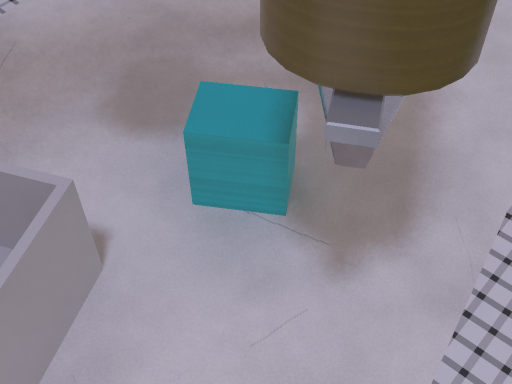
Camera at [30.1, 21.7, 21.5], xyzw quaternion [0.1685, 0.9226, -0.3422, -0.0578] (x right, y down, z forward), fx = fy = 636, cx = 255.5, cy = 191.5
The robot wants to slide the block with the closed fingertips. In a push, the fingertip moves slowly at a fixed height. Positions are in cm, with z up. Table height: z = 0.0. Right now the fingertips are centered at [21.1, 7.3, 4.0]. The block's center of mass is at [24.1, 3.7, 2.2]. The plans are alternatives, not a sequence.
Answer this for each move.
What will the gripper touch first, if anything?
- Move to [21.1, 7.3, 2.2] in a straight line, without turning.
Nothing
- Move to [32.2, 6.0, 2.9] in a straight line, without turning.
The tray
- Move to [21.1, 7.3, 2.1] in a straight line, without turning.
Nothing
